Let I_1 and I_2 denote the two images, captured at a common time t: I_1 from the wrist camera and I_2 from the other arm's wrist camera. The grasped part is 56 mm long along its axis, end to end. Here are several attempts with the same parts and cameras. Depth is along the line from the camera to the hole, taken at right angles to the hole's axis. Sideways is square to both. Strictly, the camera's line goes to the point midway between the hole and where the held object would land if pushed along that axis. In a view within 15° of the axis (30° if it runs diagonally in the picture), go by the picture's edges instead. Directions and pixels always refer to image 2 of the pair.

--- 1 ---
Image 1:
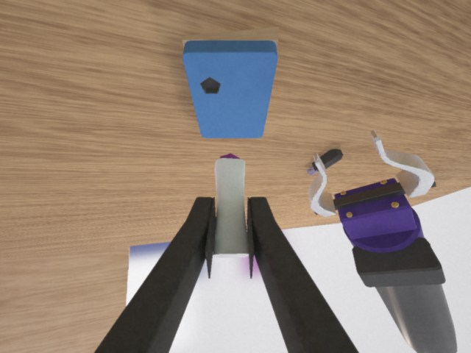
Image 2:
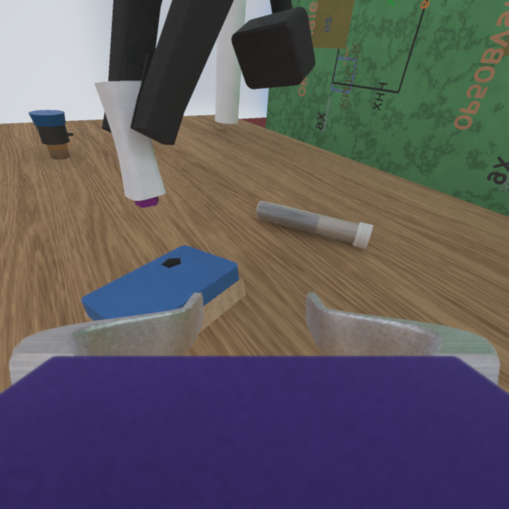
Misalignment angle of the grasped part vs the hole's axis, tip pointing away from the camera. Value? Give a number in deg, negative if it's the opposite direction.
1

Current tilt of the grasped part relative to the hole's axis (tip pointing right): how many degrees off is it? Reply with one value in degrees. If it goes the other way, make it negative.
-1

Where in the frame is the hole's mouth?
x=171, y=262

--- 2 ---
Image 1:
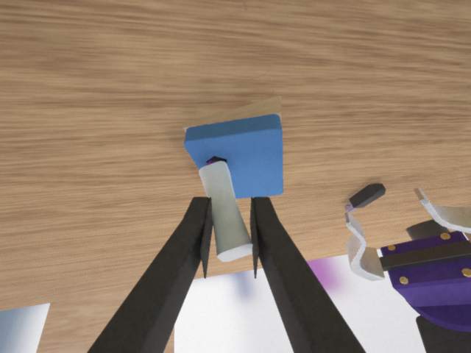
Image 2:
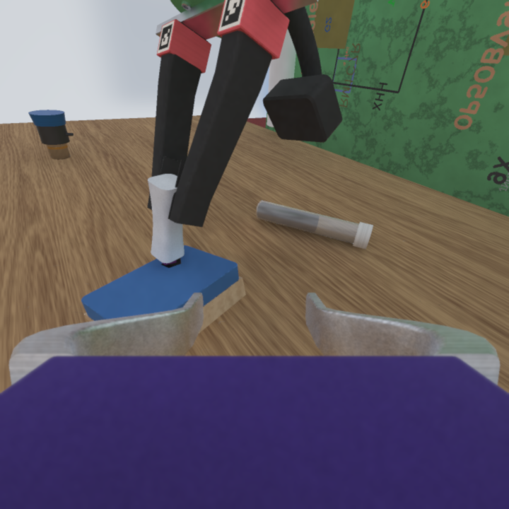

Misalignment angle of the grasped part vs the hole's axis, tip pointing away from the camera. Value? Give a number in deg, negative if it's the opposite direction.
13

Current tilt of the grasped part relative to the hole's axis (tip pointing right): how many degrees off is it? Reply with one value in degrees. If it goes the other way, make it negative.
-10

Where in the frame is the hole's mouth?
x=171, y=262

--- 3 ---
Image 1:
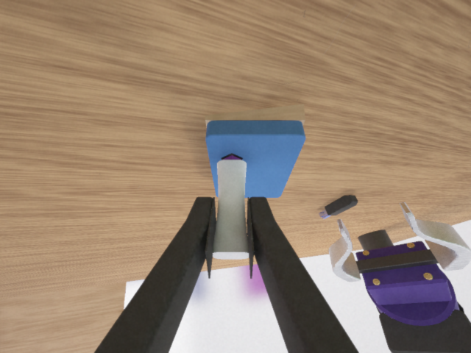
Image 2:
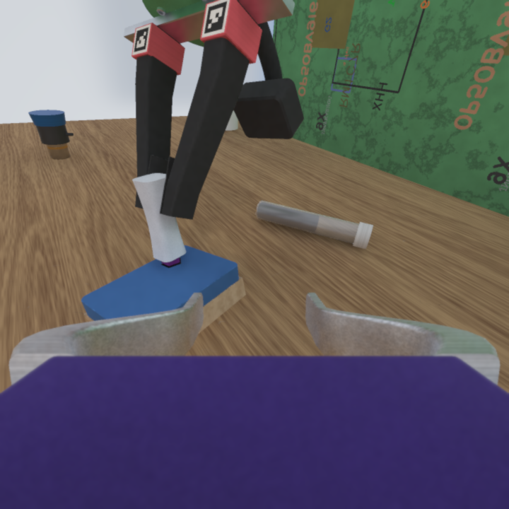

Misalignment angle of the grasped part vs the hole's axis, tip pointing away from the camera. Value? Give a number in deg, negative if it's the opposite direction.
0

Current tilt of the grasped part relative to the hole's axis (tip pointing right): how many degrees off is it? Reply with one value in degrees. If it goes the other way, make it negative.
0

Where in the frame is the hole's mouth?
x=171, y=262

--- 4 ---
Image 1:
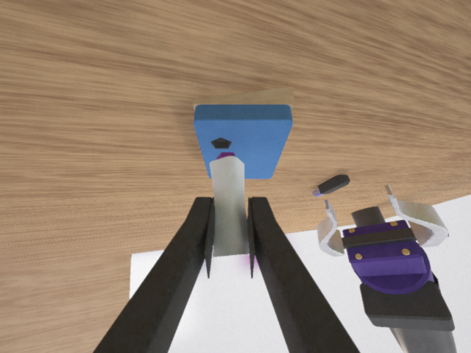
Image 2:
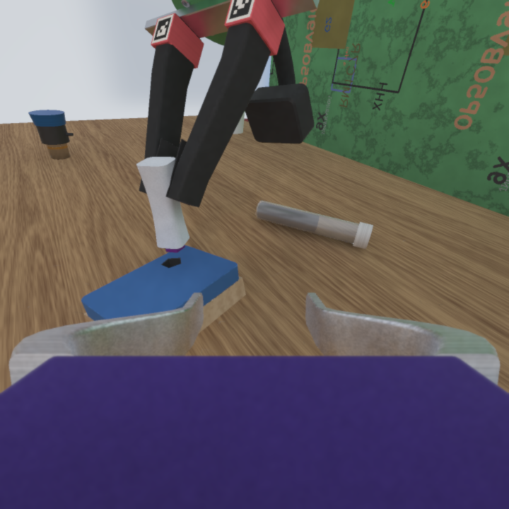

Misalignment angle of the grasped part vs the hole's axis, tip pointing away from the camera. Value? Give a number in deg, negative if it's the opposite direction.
5

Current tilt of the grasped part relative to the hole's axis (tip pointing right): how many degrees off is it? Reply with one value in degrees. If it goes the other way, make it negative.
-1

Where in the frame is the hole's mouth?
x=171, y=262

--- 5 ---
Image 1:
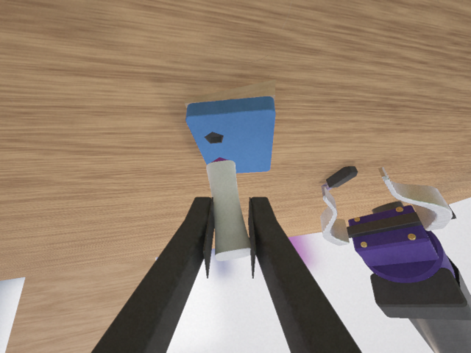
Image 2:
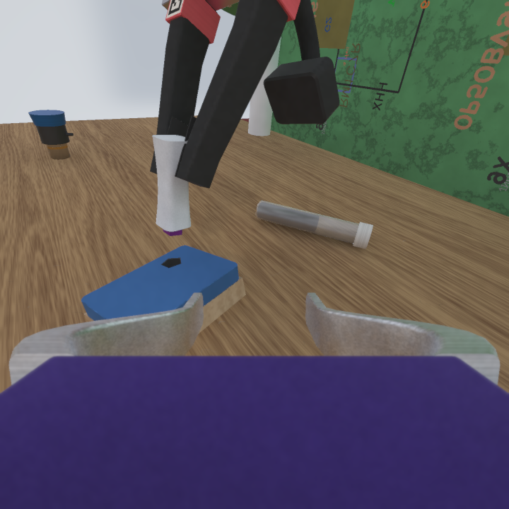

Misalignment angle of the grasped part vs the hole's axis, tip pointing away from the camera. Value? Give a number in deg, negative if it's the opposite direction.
4

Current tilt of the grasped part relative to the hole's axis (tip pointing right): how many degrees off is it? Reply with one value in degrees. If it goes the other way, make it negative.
-10

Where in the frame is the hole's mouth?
x=171, y=262
